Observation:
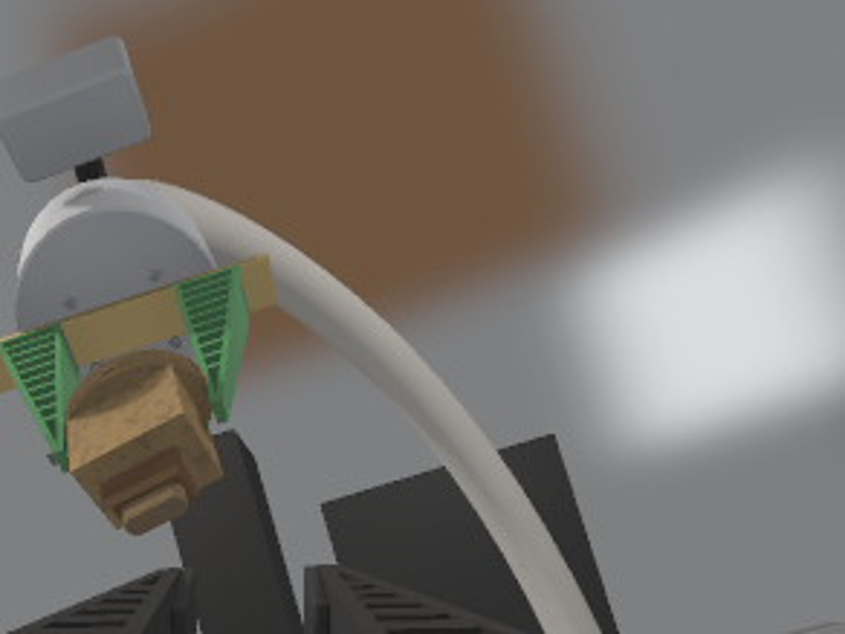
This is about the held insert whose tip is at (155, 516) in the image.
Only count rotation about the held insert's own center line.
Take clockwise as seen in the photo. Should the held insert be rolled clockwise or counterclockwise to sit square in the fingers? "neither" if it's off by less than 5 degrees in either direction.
Clockwise
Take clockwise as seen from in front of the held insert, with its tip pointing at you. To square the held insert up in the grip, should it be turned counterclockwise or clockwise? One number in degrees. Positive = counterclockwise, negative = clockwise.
-12
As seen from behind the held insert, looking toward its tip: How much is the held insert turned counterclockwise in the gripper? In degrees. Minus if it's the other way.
-12
